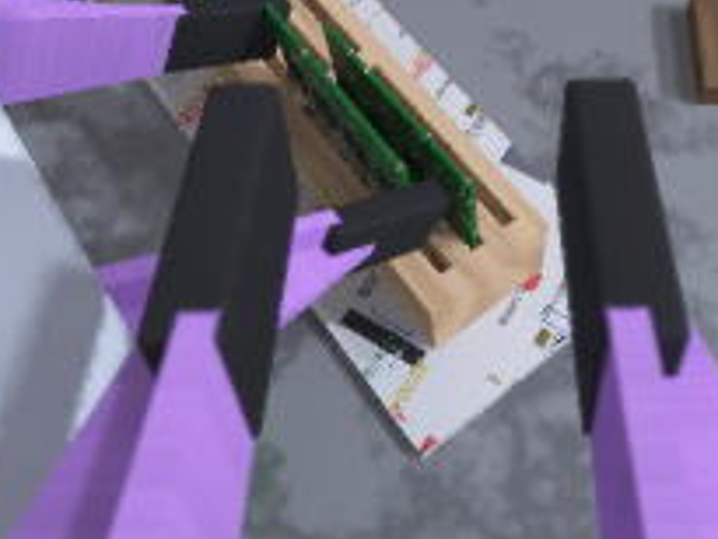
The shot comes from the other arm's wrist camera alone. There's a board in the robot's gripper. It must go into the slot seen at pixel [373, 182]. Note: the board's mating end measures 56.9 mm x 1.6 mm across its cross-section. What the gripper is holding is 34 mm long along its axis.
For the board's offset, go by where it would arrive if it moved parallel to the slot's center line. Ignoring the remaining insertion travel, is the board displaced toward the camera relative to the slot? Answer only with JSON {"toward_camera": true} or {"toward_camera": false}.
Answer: {"toward_camera": false}
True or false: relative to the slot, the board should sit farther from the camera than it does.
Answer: False
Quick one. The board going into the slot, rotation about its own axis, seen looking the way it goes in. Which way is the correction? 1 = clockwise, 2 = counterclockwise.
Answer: 2
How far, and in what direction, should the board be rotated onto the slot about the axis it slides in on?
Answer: 2 degrees counterclockwise
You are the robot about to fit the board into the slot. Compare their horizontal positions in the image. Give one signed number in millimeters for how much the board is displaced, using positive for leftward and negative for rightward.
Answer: +2.6 mm
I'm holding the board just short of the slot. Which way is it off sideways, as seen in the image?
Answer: Left.
